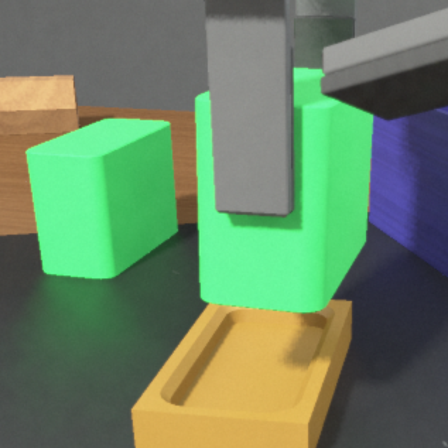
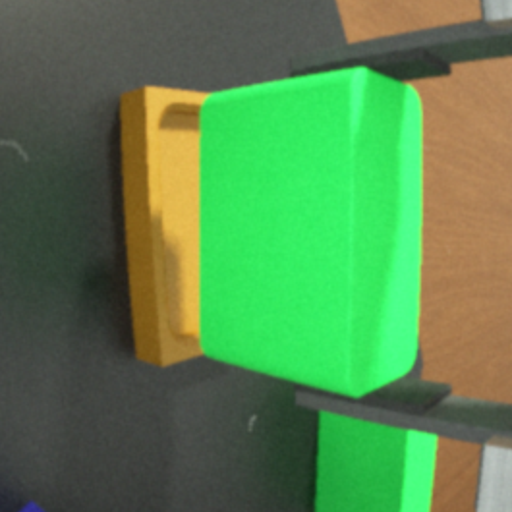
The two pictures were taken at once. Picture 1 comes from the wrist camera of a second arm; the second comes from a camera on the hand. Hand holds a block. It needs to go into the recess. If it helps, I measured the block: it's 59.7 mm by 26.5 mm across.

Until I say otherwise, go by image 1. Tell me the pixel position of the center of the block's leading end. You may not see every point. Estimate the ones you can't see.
(291, 266)

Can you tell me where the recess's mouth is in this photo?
(255, 348)

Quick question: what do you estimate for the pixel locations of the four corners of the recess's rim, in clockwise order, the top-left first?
(230, 300), (330, 306), (287, 410), (162, 400)

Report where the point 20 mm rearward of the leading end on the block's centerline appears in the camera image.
(293, 178)

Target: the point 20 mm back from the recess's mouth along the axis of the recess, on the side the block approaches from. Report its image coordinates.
(253, 269)

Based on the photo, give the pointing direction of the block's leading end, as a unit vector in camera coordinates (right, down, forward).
[-0.03, 0.89, 0.46]

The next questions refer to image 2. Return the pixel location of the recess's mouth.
(207, 222)

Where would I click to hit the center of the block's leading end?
(240, 226)

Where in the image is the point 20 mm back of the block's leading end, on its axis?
(308, 229)

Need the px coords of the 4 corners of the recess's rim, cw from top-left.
(162, 108), (237, 115), (247, 322), (176, 342)

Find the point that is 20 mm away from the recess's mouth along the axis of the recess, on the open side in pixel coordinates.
(262, 222)

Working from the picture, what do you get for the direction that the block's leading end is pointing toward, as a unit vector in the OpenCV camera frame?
[-0.76, -0.04, 0.65]

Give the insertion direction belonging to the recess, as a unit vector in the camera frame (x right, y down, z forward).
[-0.77, -0.01, 0.63]

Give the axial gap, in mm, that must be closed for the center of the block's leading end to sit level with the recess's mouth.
21.1 mm

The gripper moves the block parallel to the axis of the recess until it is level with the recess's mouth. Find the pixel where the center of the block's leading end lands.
(181, 225)

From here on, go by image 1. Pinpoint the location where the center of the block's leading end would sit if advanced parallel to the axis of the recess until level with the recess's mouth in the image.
(292, 350)

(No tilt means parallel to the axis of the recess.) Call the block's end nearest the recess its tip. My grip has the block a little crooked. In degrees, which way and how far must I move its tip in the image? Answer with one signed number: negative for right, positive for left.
-2°

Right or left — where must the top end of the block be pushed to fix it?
It must be pushed to the left.

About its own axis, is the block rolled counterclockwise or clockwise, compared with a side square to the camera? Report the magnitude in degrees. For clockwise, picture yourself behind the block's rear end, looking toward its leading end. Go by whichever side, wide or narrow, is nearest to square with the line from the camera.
Clockwise, 13°

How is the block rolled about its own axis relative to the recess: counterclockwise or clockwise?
Clockwise

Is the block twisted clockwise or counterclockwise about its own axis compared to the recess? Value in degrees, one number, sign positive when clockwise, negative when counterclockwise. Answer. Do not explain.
3

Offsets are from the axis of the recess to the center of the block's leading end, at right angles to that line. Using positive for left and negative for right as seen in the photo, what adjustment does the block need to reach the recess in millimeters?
+8.8 mm

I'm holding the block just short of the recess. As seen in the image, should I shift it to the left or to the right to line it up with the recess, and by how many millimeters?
To the left, 8.8 mm

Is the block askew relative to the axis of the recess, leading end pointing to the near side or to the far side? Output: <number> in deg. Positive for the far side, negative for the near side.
-1

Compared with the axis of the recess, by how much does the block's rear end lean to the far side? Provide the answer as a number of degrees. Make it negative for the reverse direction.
1

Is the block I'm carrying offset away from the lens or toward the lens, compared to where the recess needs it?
It's offset toward the lens.

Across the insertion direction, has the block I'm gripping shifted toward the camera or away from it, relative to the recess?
It has shifted toward the camera.
